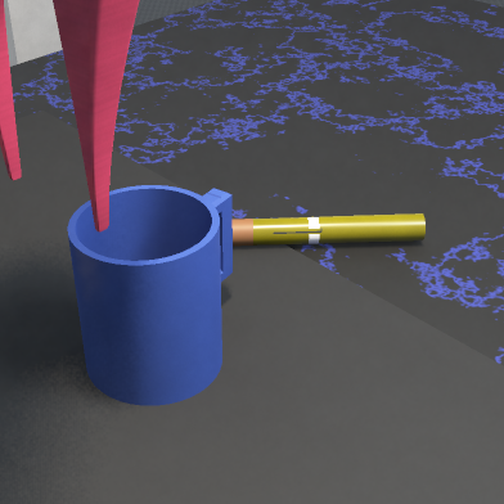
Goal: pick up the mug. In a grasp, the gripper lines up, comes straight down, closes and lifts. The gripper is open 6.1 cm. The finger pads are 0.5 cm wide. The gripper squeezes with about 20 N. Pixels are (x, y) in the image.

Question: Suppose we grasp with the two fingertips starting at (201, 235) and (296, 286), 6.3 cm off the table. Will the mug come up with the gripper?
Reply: No
